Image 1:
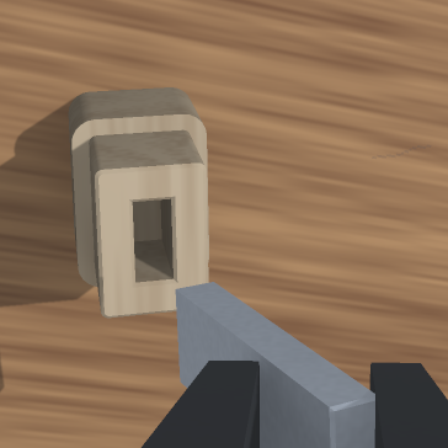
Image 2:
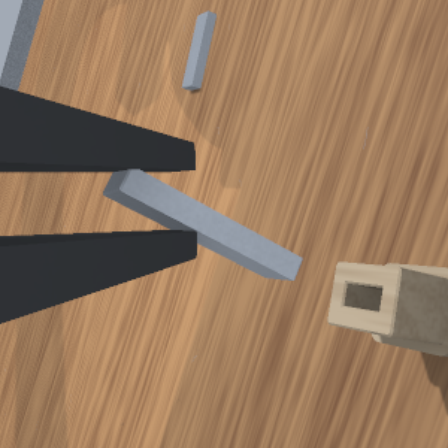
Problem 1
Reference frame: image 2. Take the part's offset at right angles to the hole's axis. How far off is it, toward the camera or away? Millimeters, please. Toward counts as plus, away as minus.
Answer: +2 mm
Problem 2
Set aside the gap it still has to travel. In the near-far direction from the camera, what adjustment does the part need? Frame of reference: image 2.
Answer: Move it farther from the camera.
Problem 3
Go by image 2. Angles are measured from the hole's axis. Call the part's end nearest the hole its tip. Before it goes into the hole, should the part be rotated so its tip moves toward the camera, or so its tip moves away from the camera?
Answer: It should be rotated so its tip moves away from the camera.
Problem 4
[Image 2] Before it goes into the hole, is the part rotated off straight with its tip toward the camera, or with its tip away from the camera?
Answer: It's rotated with its tip toward the camera.
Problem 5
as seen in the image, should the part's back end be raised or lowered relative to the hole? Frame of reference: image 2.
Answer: it should be lowered.
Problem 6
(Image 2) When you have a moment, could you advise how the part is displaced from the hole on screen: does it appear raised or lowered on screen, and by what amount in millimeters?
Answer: Raised, 2 mm
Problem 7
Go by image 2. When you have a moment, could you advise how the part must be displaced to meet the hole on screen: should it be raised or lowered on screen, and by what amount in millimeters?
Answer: Lowered, 2 mm
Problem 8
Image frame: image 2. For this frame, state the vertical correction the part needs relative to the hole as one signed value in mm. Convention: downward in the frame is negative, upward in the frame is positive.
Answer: -2 mm
